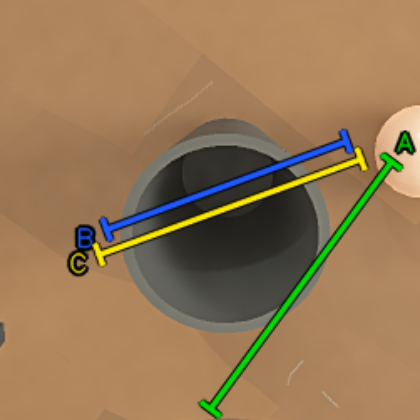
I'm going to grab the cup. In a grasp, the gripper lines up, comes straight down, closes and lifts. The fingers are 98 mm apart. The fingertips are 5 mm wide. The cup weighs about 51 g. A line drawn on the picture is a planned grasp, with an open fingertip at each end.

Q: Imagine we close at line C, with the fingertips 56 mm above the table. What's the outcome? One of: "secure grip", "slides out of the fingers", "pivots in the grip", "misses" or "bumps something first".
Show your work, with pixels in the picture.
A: Open fingertips: (99, 254) and (361, 159)
Way in: clear.
The fingers overlap it by 33 mm from their tips.
Width at the pads: 63 mm
Once gripped, the pads press on it about 10° from head-on.
Weight: about 51 g
Center of mass: (226, 198), 0 mm horizontally from the middle of where it's gripped
The pads can hold that.
Answer: secure grip
